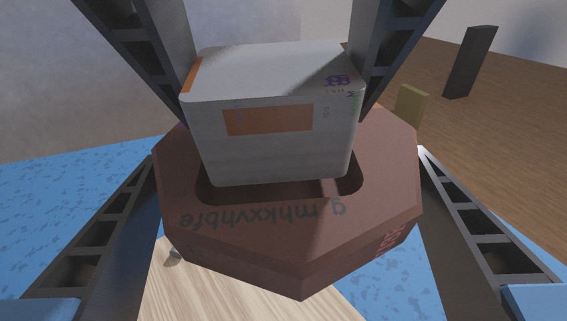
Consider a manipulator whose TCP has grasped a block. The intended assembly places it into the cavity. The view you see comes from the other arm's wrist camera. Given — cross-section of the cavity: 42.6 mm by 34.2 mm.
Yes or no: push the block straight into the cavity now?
Yes. It's lined up and straight, so guide it straight in.
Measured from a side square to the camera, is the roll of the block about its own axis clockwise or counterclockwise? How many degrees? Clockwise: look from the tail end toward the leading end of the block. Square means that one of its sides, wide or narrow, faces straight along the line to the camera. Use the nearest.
0 degrees
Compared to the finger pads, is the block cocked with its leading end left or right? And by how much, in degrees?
0 degrees
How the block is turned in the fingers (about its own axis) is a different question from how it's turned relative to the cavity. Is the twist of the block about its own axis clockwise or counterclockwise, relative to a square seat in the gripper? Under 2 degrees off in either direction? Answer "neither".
Counterclockwise
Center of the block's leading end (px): [277, 146]
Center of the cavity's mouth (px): [277, 151]
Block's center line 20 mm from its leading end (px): [272, 82]
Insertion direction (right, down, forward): [0.04, 0.71, 0.71]
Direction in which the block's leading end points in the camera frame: [0.04, 0.71, 0.71]
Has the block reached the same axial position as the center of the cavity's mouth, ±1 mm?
Yes
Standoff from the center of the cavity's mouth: 0.2 mm
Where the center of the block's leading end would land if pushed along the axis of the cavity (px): [277, 147]
